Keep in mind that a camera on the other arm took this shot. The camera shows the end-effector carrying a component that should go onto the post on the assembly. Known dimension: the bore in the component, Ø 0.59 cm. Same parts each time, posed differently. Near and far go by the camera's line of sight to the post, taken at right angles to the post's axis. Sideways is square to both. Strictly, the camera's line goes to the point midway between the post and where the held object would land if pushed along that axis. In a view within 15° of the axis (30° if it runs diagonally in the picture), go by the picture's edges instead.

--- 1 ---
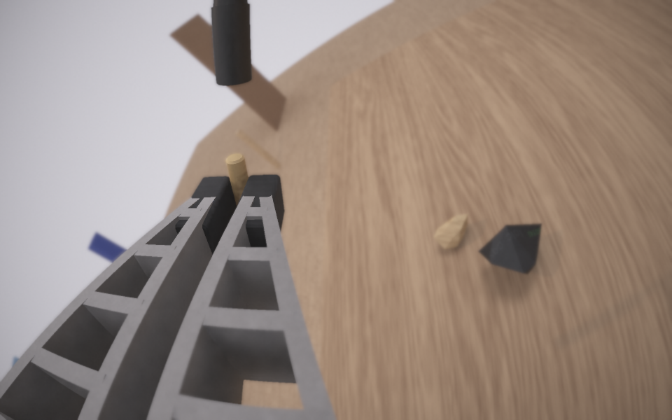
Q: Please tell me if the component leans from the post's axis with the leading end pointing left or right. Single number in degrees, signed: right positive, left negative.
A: -3

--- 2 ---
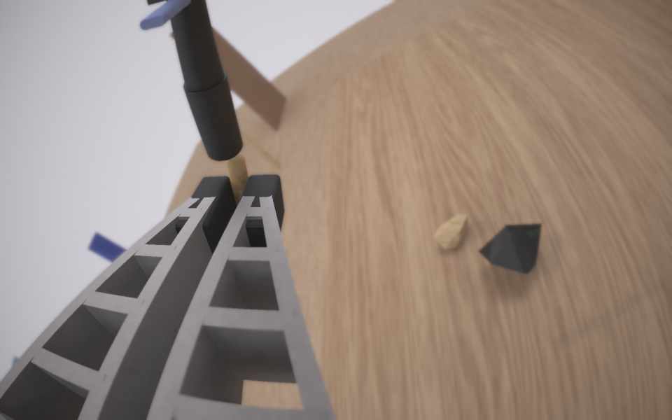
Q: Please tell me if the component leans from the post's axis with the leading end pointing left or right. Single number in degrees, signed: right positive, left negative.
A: 4

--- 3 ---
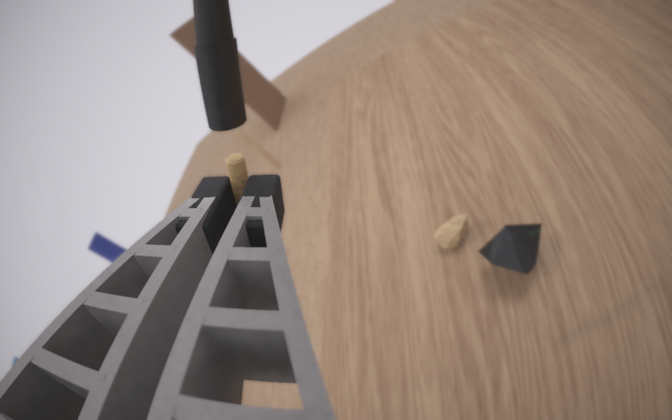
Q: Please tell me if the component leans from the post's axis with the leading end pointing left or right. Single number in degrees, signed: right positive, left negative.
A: 0

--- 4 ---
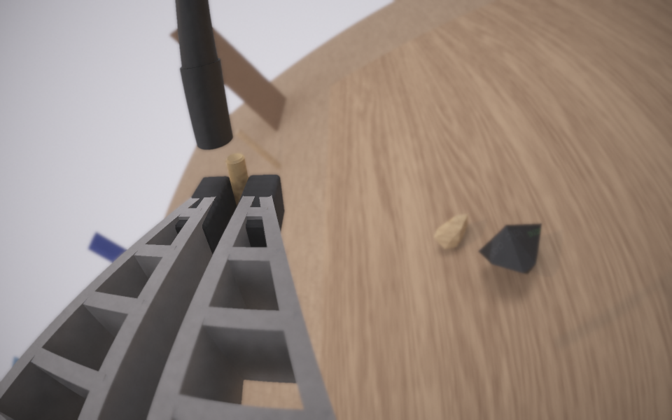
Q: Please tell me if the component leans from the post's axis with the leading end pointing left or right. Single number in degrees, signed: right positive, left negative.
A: 0

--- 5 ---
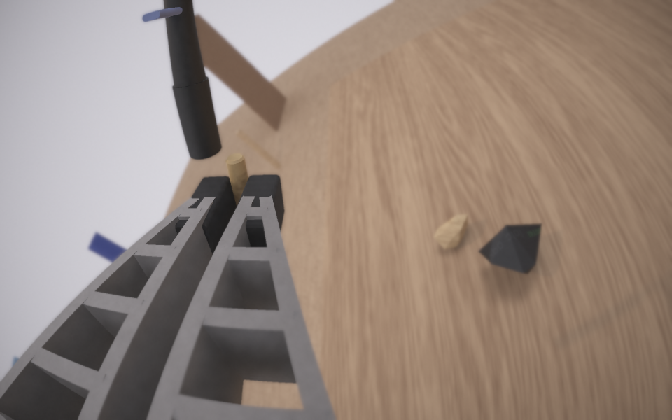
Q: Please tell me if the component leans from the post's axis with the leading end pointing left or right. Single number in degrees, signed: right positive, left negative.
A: 0

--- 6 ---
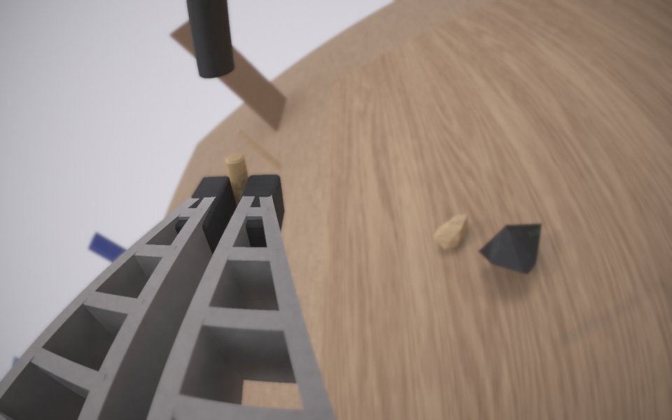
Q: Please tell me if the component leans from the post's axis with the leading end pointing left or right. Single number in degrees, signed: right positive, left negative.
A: 1

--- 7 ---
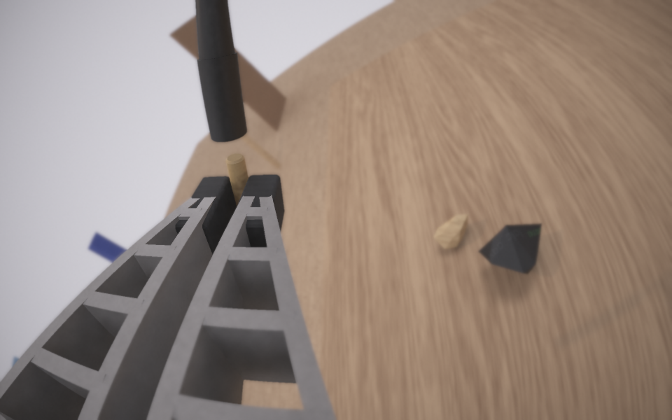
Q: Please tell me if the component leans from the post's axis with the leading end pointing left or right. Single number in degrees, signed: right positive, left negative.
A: -1
